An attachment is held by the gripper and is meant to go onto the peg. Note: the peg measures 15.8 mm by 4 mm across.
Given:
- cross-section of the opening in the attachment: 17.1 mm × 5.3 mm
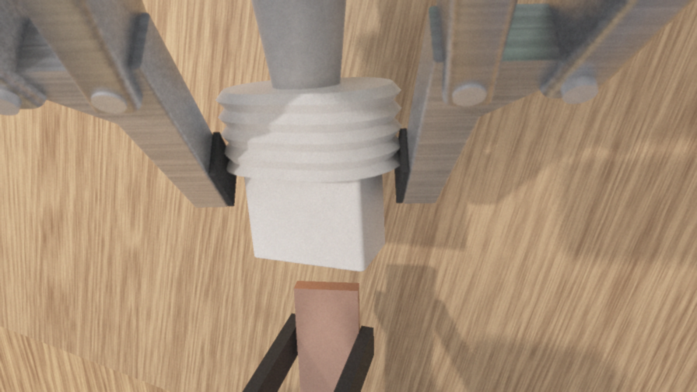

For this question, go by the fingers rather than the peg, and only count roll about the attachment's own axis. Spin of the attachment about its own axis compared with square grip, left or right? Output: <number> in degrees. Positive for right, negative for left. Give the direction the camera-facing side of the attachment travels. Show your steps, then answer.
Across its leading end, its midline runs from [269, 244] to [375, 257]
Square in the fingers, that would run from [262, 253] to [378, 247]
So it's rolled about 22° left
Answer: -22
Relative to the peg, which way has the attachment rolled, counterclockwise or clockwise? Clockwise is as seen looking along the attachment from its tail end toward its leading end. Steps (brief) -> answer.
Across its leading end, its midline runs from [269, 244] to [375, 257]
Matched to the peg, that would run from [263, 250] to [378, 250]
So it's rolled about 16° clockwise
Answer: Clockwise
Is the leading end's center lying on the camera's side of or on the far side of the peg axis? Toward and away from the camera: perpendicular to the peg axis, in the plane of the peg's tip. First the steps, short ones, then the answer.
Leading end at [320, 250], peg at [326, 285]
Gap along the axis ≈ 12.1 mm
Pushed straight on, it lands at [322, 296]
Its miss has a component of 10.8 px towards the camera
Scale that way ≈ 2.07 px/mm
Offset = 10.8 / 2.07 = 5.2 mm
Answer: Camera's side
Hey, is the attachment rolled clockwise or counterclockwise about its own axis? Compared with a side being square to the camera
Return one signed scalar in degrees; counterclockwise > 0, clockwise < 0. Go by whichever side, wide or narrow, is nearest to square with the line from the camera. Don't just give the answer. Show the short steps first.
Across its leading end, its midline runs from [269, 244] to [375, 257]
Square to the camera, that would run from [261, 255] to [378, 245]
So it's rolled about 27° clockwise
Answer: -27
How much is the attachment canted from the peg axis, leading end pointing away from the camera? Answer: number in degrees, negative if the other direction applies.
0
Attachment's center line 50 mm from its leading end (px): [301, 21]
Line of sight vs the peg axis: 61°
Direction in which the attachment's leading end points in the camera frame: [0.06, 0.94, 0.33]
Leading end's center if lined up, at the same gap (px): [325, 240]
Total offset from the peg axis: 5.4 mm
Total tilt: 2°
